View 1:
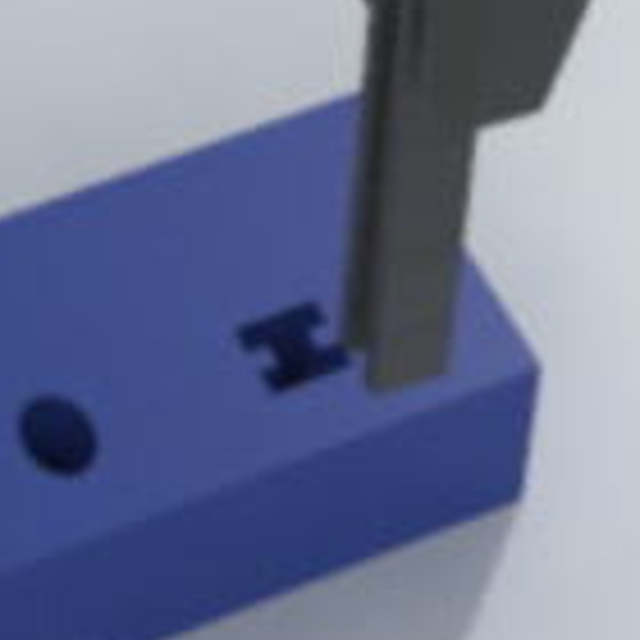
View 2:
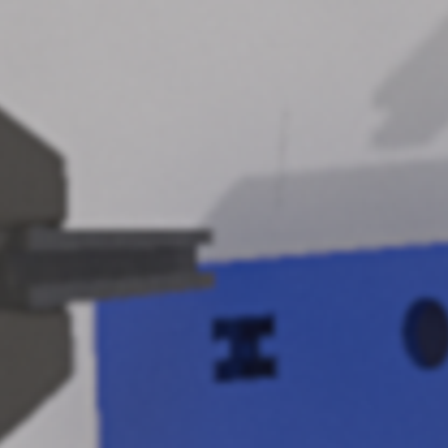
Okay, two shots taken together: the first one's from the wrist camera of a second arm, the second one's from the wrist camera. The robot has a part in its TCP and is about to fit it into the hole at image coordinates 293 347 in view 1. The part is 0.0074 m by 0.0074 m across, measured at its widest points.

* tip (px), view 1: (392, 357)
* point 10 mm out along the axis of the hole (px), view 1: (296, 281)
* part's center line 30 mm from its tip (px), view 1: (418, 116)
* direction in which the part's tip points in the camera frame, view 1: [-0.06, 0.69, 0.72]
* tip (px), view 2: (186, 259)
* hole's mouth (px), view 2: (244, 348)
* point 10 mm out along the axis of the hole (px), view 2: (223, 346)
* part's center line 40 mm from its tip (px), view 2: (38, 267)
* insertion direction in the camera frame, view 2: [0.12, 0.13, 0.98]
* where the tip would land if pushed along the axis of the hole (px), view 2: (208, 265)
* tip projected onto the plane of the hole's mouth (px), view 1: (387, 420)
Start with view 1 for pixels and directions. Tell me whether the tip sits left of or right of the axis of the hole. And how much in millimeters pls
right, 9.1 mm
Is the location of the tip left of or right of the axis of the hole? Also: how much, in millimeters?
right, 9.1 mm
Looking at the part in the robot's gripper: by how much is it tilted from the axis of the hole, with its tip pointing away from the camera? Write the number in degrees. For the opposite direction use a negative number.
-6
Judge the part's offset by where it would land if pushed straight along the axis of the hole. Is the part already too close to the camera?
Yes
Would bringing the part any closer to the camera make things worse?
Yes
